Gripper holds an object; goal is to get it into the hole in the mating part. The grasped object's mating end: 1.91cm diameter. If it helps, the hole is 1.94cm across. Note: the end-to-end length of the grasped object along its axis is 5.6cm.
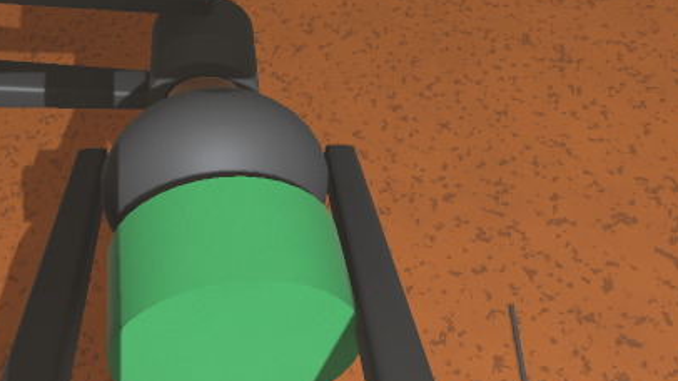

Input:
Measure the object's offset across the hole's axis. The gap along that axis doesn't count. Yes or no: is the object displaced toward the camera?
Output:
Yes
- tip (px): [204, 105]
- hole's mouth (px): [204, 103]
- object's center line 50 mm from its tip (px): [231, 318]
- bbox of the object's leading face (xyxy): [164, 76, 243, 133]
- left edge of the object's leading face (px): [164, 108]
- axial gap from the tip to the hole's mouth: 7.4 mm
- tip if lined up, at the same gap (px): [204, 127]
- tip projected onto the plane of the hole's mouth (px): [203, 82]
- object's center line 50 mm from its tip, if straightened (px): [208, 320]
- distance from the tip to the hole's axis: 7.1 mm
